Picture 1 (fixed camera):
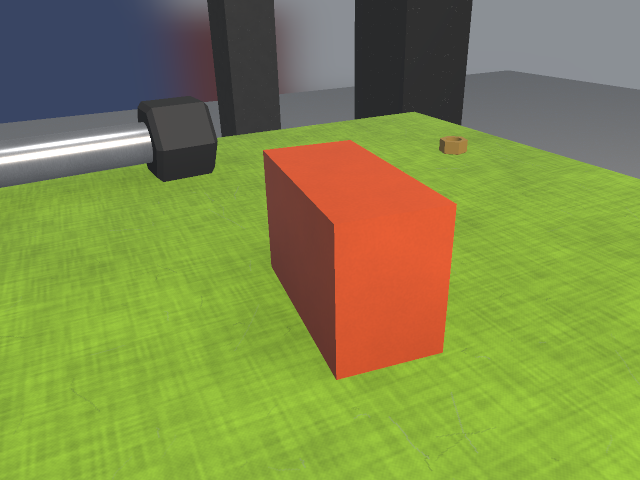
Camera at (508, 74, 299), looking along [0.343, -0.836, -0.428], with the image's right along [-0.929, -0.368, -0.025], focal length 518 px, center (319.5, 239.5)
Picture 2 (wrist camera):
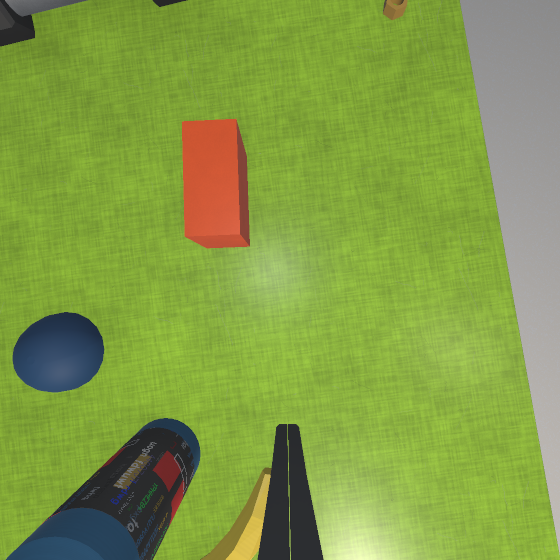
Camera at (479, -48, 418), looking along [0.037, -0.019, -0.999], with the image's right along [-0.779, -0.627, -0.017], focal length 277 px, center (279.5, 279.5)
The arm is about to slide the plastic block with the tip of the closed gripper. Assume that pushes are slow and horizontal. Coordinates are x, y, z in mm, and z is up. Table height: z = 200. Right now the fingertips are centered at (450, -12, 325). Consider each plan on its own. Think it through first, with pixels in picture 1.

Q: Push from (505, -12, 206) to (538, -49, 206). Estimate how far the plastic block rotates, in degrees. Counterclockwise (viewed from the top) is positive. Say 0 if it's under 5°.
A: Center of mass: (344, 241)
Path: (489, 472) to (386, 340)
The line of the push goes through the center of mass.
That leaves almost no lever to turn it.
Answer: 0

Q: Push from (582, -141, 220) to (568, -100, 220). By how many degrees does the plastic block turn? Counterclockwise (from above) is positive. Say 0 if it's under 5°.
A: Center of mass: (344, 241)
Path: (346, 183) to (345, 220)
The line of the push goes through the center of mass.
That leaves almost no lever to turn it.
Answer: 0

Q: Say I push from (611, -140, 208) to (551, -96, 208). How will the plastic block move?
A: Center of mass: (344, 241)
Path: (289, 201) to (386, 259)
Looking along the push, its line passes 23 mm left of the center of mass.
Pushing on the left turns it clockwise.
Answer: It slides, and turns clockwise by about 25° (seen from above).

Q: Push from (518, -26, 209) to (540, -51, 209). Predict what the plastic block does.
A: Center of mass: (344, 241)
Path: (441, 402) to (382, 329)
The line of the push goes through the center of mass.
That leaves almost no lever to turn it.
Answer: It slides along with almost no turn.
